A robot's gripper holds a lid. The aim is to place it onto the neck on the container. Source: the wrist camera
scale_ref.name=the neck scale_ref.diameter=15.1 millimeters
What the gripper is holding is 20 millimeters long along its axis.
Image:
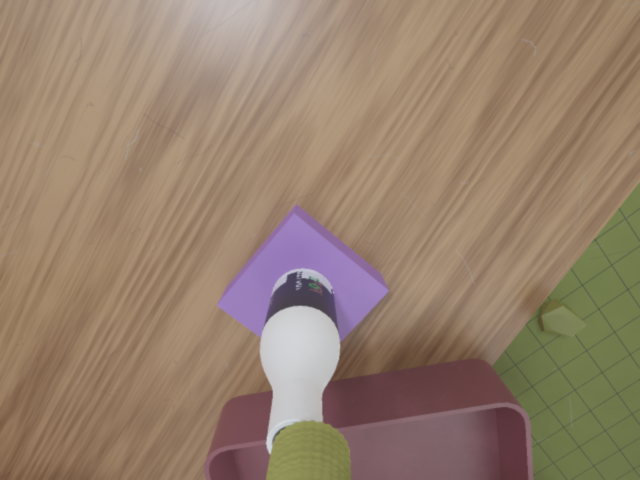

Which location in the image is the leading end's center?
[310, 453]

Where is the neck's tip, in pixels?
[294, 444]

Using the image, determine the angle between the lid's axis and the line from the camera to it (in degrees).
42

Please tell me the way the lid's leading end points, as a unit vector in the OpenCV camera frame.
[0.03, -0.27, 0.96]

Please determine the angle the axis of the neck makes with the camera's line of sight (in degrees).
41

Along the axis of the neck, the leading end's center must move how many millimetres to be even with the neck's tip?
5.4 mm

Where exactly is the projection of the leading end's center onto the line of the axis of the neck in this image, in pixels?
[294, 459]

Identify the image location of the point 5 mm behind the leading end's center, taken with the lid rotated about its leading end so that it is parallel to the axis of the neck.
[310, 468]

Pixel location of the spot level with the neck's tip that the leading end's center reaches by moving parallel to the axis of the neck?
[310, 438]

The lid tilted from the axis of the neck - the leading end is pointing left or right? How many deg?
3 deg right

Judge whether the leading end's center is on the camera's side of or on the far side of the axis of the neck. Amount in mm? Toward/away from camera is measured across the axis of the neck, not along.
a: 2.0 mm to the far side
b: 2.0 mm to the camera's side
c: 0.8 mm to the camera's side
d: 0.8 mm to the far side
b

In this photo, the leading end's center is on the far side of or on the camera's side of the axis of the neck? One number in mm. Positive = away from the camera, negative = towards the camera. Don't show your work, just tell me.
-2.0

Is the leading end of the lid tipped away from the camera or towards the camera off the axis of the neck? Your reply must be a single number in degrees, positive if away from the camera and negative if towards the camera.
-1
